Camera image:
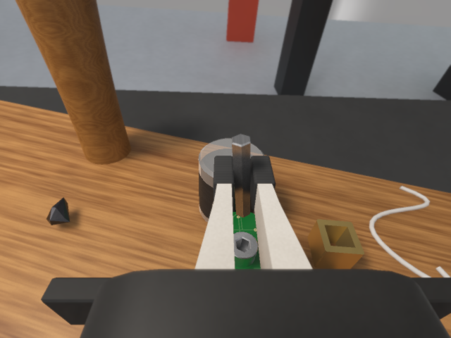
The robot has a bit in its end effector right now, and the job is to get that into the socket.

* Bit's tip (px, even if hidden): [242, 211]
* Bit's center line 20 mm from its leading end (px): [242, 183]
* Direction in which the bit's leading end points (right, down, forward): [0.07, 0.71, 0.70]
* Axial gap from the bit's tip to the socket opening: 20 mm
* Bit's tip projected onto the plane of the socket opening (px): [238, 234]

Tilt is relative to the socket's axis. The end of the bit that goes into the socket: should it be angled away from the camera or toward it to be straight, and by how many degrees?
Toward the camera, 3°

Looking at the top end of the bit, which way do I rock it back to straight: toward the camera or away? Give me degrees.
Away from the camera, 3°

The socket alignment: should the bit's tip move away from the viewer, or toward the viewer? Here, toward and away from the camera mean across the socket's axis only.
Toward

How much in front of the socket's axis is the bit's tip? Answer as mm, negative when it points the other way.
-5

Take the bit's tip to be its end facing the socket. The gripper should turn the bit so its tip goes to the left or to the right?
So the tip goes to the left.

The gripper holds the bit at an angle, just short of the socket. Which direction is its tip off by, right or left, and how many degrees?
Right, 7 degrees

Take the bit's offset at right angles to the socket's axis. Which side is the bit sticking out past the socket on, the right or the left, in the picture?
left

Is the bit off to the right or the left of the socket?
It's off to the left.
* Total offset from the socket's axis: 6 mm
